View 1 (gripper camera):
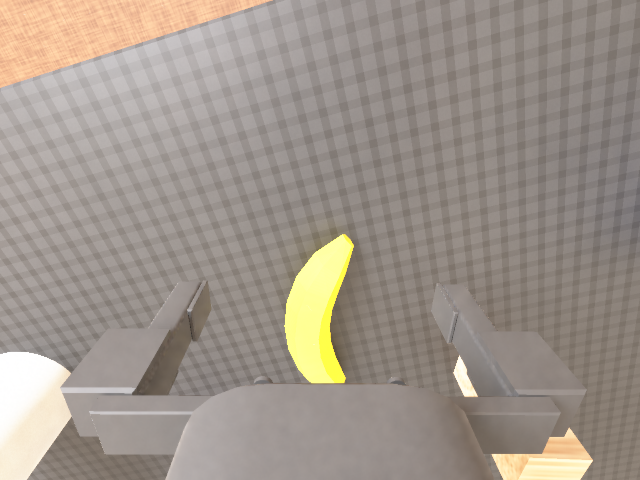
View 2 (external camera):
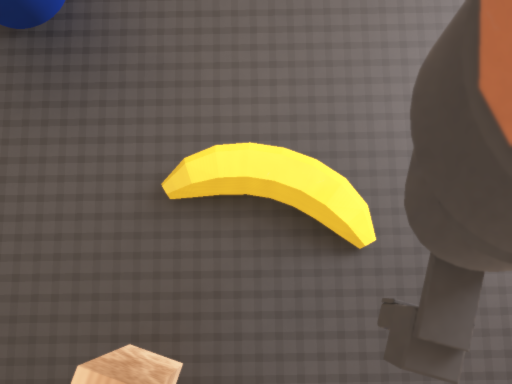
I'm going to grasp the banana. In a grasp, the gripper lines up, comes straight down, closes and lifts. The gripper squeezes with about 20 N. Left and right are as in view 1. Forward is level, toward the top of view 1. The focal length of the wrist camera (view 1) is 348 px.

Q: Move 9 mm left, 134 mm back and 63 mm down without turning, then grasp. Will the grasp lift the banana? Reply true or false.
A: false

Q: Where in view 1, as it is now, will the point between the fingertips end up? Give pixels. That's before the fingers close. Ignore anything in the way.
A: (308, 394)

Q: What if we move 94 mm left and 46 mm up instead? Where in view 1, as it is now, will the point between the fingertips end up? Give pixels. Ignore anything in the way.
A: (38, 378)

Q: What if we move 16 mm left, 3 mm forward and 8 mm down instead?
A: (289, 281)

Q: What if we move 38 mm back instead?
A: (322, 359)

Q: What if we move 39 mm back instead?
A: (321, 361)

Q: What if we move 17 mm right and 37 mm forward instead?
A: (365, 219)

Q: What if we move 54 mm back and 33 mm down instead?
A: (321, 339)

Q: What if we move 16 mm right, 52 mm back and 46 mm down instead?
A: (346, 322)

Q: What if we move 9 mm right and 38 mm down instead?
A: (337, 256)
